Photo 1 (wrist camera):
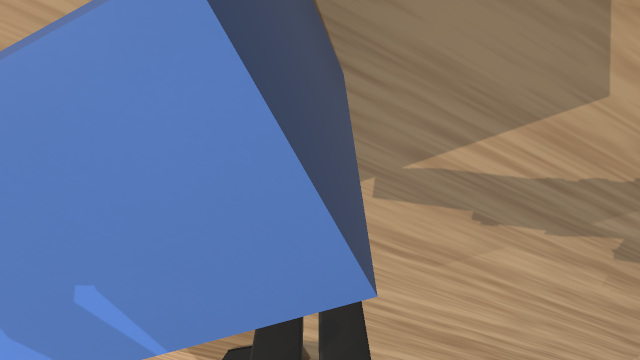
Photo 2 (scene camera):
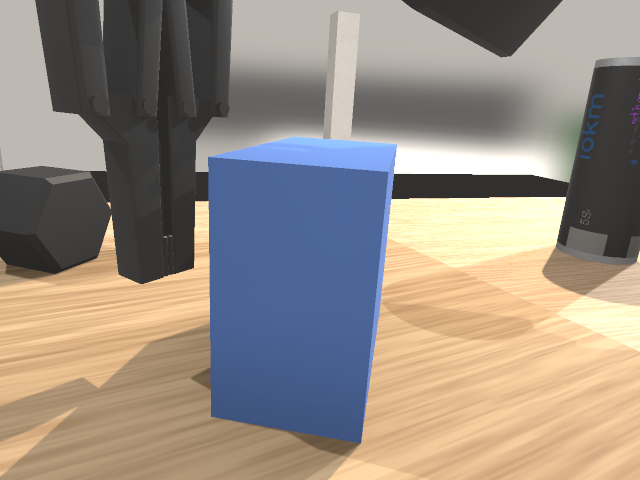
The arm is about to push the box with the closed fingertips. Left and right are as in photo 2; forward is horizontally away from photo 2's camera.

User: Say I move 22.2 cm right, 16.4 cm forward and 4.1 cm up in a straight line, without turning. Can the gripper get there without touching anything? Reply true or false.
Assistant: false
